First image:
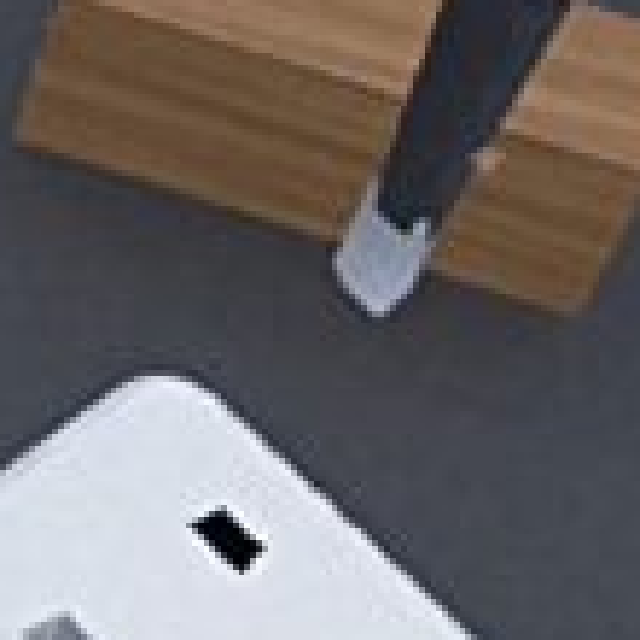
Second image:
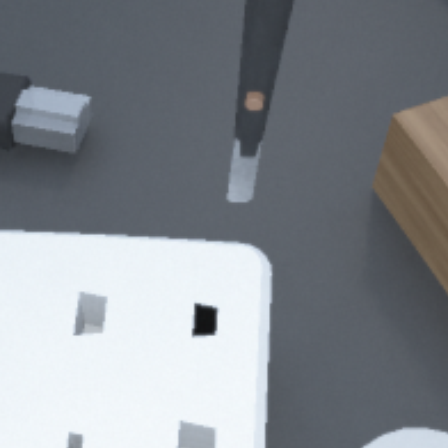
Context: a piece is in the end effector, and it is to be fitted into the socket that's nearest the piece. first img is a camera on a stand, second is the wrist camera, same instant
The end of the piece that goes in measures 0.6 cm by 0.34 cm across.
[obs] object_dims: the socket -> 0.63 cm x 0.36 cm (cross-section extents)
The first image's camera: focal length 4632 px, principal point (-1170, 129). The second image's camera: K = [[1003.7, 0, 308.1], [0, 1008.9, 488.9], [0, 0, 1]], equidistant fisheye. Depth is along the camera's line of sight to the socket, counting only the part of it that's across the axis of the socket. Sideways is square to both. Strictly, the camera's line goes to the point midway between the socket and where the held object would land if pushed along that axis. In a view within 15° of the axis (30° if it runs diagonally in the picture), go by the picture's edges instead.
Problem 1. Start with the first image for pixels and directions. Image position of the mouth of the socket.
(228, 538)
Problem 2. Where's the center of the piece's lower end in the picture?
(367, 293)
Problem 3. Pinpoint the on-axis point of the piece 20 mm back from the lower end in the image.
(434, 149)
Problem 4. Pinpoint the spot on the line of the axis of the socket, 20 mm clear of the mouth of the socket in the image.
(283, 419)
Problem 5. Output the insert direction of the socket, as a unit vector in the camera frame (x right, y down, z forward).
[0.01, 0.58, 0.81]
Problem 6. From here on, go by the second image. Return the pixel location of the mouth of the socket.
(205, 320)
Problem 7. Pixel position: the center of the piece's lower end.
(239, 193)
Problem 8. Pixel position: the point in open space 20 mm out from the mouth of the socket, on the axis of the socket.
(209, 255)
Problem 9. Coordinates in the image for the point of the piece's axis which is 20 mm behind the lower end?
(254, 95)
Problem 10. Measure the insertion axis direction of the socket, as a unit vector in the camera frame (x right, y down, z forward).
[-0.12, 0.35, 0.93]
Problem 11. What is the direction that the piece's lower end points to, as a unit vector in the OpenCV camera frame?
[-0.14, 0.36, 0.92]
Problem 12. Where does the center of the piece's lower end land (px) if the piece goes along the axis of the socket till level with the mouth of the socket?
(226, 324)
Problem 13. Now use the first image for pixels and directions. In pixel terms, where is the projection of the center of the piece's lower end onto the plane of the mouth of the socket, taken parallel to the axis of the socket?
(261, 520)
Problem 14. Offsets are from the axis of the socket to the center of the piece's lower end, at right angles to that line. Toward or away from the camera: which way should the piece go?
Toward the camera
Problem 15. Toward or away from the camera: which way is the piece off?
Away from the camera
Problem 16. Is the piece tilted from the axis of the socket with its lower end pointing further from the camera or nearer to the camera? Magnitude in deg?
Nearer, 1 degree
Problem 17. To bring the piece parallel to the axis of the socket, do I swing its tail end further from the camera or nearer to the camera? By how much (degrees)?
Nearer, 1 degree
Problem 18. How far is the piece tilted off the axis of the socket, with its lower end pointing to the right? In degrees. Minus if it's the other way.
0
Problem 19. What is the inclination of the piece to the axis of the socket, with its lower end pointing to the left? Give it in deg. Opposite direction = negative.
0
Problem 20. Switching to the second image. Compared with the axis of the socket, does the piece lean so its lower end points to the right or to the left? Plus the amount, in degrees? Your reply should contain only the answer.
Left, 1 degree
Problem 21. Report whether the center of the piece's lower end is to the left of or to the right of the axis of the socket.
Right
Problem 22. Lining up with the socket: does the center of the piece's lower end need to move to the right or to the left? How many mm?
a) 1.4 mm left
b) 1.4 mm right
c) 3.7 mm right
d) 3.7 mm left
d
